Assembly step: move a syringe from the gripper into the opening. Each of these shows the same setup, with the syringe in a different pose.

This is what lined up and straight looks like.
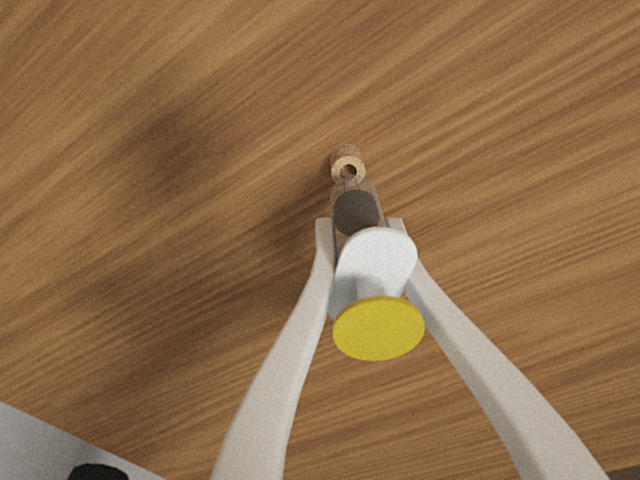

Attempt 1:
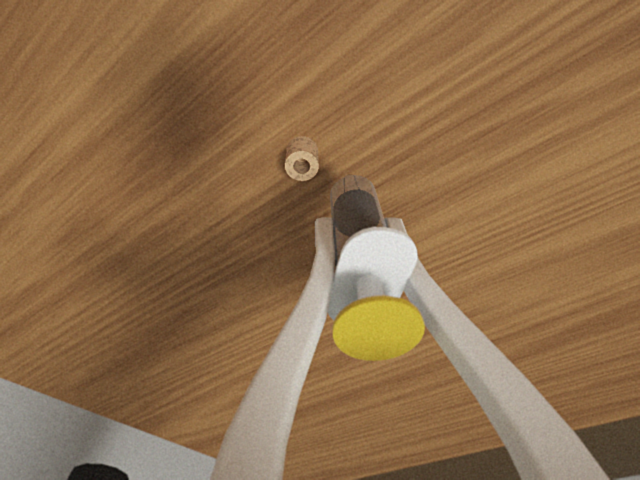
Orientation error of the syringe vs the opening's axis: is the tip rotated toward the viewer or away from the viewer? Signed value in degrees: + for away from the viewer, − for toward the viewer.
5

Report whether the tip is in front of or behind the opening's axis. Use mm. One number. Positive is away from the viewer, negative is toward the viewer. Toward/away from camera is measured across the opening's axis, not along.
2

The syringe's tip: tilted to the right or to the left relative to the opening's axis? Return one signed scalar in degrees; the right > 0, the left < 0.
0
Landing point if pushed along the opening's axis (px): (347, 167)
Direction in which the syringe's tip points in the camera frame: [0.00, -0.58, 0.82]
